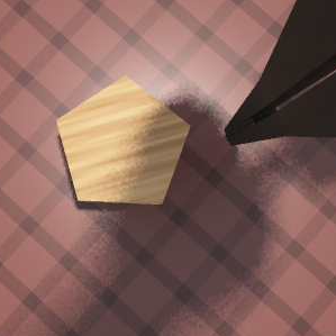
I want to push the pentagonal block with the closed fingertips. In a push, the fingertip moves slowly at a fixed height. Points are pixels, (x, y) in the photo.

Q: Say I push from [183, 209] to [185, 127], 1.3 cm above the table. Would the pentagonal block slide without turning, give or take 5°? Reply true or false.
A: false
